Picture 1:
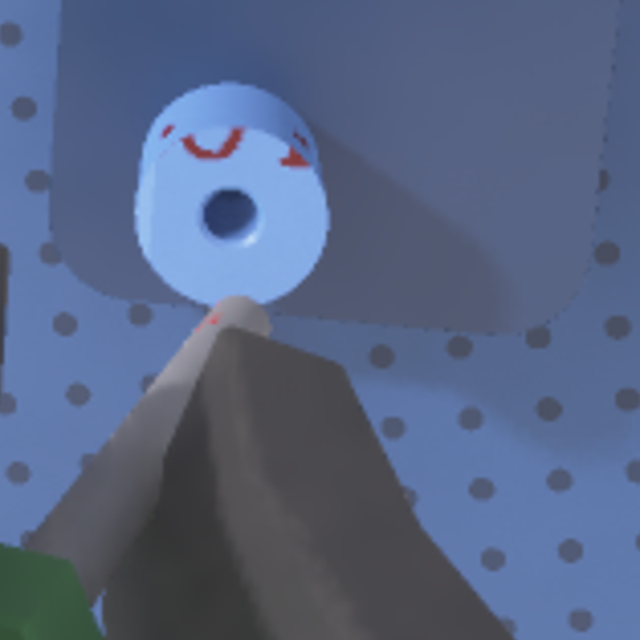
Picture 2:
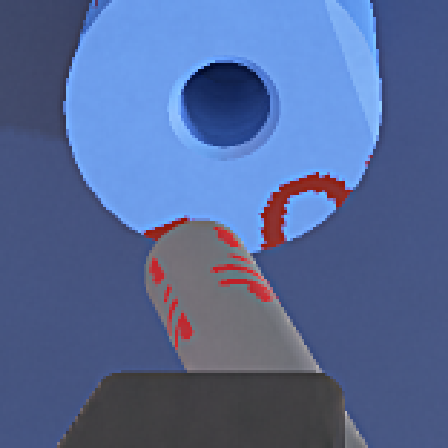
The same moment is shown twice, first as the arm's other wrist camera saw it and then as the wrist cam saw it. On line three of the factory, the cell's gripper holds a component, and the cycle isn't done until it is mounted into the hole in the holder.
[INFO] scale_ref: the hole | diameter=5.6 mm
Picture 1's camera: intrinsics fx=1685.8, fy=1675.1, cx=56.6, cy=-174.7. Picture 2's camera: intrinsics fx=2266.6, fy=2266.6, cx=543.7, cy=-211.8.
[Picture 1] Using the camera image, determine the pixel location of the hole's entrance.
(231, 218)
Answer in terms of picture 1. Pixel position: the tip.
(240, 324)
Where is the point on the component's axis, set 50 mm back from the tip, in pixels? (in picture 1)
(50, 586)
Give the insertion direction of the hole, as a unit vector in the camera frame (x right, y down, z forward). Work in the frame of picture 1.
[0.09, -0.15, 0.98]
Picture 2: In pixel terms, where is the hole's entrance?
(224, 108)
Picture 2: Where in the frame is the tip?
(195, 266)
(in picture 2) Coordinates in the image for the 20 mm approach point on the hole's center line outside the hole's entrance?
(210, 237)
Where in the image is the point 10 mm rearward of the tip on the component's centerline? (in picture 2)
(241, 351)
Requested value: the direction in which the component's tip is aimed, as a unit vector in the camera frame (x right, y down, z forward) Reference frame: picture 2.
[-0.36, -0.21, 0.91]
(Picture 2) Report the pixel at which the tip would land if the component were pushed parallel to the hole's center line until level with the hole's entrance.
(214, 108)
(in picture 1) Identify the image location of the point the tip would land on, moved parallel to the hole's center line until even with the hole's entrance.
(236, 220)
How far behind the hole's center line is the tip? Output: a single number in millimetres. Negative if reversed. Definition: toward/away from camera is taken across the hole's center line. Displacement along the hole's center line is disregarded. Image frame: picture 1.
0.3
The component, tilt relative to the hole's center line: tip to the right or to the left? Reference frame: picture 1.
Right
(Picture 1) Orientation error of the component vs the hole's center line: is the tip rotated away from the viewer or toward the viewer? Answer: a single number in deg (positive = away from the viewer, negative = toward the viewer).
7
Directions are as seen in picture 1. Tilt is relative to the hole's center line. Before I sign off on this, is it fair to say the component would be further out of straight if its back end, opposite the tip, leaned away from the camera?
No
